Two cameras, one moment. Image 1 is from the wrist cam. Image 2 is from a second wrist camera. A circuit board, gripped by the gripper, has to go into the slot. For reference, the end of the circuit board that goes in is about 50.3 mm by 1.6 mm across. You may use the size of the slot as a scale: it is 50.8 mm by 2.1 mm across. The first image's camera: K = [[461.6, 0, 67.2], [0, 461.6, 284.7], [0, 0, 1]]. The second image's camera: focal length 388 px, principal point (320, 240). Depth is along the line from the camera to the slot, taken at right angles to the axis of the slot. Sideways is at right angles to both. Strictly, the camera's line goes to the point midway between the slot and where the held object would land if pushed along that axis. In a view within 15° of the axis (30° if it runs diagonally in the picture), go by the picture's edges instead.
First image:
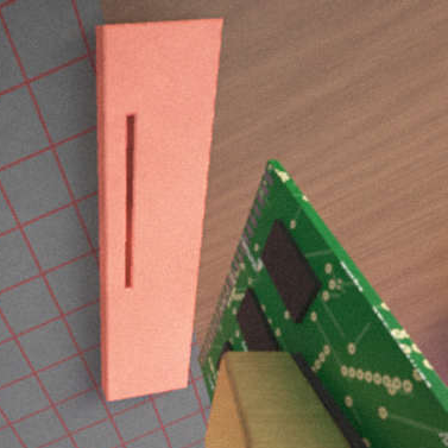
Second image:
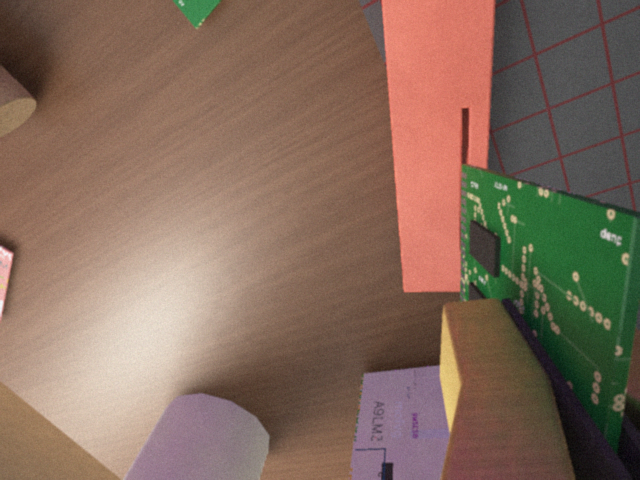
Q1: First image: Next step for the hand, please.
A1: Tilt the circuit board's rear end 9.2° right and 14.7° toward the top of the picture, pivoting on its leading end. Turn it 2.8° counterclockwise, as seen from its rear end. Shift the circuit board 5.3 mm left and 1.9 mm toward the bottom of the picture. Then push it straight in.
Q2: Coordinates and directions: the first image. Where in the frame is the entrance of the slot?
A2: (129, 210)
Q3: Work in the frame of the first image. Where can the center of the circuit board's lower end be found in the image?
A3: (229, 277)
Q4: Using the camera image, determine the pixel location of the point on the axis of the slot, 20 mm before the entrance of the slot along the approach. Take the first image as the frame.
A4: (155, 237)
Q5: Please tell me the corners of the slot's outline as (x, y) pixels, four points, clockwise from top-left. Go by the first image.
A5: (127, 115), (135, 115), (131, 288), (125, 289)
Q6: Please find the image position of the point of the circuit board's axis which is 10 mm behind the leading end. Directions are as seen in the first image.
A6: (245, 315)
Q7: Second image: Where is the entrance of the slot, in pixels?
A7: (464, 185)
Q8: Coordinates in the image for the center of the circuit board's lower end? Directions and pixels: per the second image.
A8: (463, 268)
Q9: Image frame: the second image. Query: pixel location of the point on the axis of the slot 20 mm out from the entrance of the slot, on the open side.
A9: (472, 212)
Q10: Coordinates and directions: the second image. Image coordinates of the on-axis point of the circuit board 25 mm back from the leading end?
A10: (504, 315)
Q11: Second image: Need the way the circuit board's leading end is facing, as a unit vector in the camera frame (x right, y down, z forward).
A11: [0.06, -0.28, 0.96]
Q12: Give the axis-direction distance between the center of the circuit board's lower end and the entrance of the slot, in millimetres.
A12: 45.9
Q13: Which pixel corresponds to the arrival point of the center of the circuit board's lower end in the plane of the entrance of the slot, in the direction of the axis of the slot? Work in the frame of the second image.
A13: (447, 190)
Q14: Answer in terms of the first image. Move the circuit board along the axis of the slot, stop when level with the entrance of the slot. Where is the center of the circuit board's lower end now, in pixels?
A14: (148, 202)
